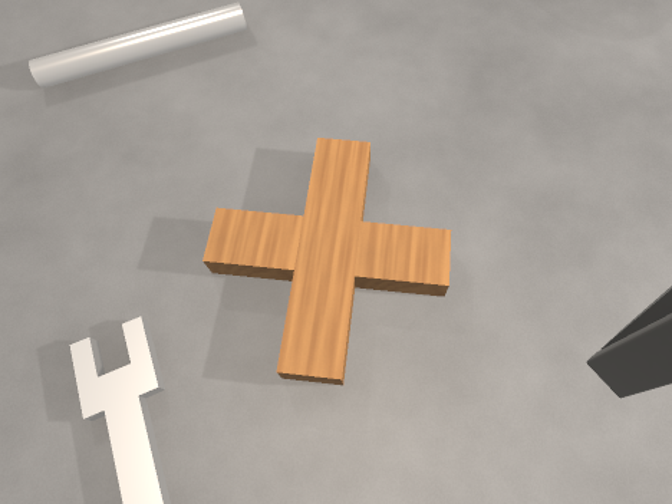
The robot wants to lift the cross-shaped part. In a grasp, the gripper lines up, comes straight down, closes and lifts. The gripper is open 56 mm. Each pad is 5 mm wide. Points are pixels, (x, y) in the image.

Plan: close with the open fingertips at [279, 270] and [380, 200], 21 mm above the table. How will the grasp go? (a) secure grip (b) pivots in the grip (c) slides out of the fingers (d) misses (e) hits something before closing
d
